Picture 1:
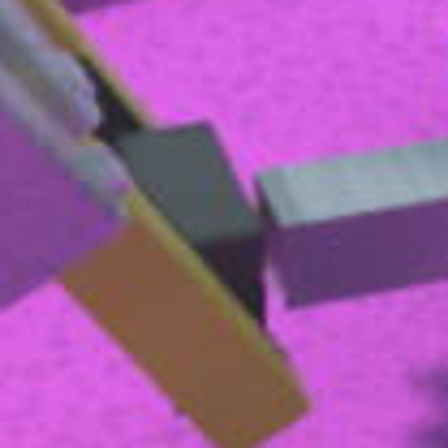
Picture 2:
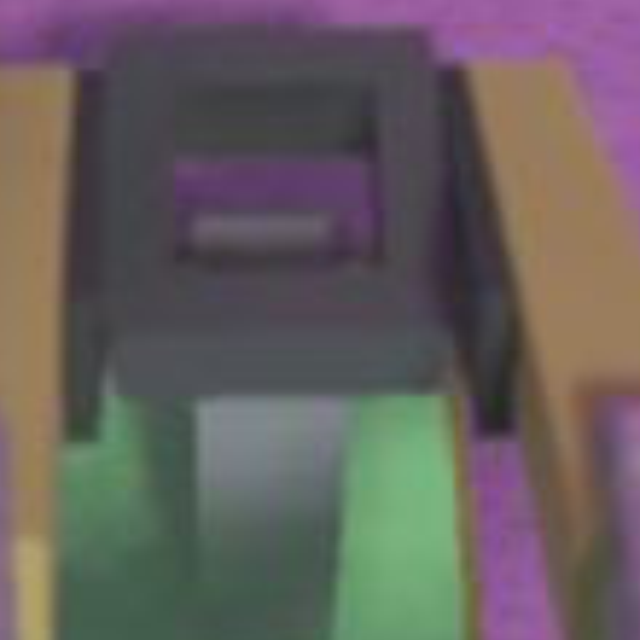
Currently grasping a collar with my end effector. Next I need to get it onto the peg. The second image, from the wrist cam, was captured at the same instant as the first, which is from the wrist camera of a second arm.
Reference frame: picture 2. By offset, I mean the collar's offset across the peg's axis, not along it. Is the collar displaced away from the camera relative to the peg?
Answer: Yes
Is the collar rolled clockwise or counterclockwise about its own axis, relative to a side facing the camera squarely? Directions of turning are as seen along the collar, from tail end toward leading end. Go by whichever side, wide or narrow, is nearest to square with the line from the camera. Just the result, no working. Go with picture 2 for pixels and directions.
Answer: Counterclockwise
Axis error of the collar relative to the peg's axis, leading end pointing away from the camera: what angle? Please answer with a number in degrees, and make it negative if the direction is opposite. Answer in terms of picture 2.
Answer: 0.0
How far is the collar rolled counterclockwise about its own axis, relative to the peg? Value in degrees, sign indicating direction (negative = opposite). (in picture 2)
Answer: 0.4
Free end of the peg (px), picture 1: (269, 240)
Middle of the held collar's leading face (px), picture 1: (240, 258)
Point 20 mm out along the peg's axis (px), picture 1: (70, 276)
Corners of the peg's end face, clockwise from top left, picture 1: (254, 170), (282, 226), (284, 311), (257, 254)
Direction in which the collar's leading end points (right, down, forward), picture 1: [0.93, -0.17, 0.32]
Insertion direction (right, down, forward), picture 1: [0.93, -0.17, 0.32]
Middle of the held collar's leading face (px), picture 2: (273, 246)
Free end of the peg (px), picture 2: (273, 288)
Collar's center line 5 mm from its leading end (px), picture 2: (274, 209)
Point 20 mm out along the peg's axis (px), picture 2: (277, 133)
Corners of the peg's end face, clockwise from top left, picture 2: (193, 218), (349, 216), (356, 362), (195, 364)
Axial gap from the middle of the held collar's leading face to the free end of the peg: 3.1 mm
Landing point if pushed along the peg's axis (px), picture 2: (272, 268)
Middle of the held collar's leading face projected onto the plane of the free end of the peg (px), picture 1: (270, 252)
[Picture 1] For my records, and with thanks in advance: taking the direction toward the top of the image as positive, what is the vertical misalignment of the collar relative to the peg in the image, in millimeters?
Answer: -1.2 mm
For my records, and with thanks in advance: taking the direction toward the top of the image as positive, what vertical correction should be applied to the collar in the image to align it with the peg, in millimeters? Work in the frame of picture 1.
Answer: +1.2 mm
